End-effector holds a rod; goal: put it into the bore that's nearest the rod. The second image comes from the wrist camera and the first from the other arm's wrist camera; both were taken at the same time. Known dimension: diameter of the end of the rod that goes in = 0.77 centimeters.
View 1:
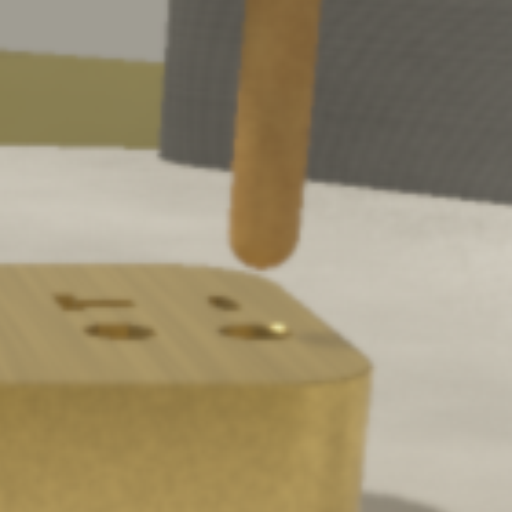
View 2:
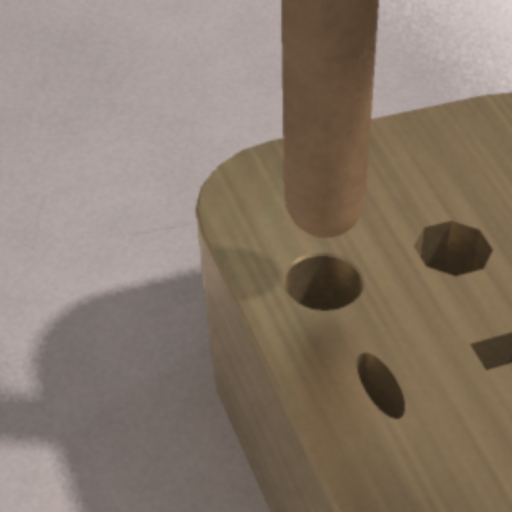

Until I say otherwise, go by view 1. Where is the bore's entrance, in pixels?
[255, 331]

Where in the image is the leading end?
[260, 268]

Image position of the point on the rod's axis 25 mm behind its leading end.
[280, 33]

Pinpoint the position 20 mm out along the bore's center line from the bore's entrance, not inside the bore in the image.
[270, 147]

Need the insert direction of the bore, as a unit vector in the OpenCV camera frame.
[-0.01, 0.94, 0.34]

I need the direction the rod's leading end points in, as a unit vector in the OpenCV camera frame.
[-0.01, 0.94, 0.35]

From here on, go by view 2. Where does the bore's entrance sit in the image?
[323, 281]

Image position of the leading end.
[324, 227]

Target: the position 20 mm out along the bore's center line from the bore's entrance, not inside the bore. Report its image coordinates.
[328, 109]

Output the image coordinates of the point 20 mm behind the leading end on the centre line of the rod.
[329, 31]

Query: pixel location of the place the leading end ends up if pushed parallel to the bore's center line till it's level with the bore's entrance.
[323, 280]

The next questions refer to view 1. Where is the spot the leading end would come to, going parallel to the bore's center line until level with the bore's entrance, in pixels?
[255, 332]
